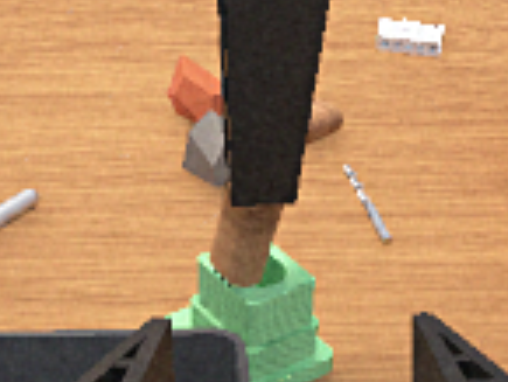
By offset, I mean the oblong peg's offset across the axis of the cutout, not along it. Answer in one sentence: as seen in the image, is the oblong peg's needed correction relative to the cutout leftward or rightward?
Its needed correction is rightward.
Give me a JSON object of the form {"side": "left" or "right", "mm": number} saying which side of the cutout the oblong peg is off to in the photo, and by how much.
{"side": "left", "mm": 6.0}
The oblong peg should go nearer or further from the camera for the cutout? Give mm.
Further, 4.2 mm.
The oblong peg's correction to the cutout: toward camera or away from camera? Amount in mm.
Away from camera, 4.2 mm.
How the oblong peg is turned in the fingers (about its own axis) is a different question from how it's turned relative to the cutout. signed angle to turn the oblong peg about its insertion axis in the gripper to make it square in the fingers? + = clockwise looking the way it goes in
+31°
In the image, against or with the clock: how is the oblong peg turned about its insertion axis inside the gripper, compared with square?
against the clock
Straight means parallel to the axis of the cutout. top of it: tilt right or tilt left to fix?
left
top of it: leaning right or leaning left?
right
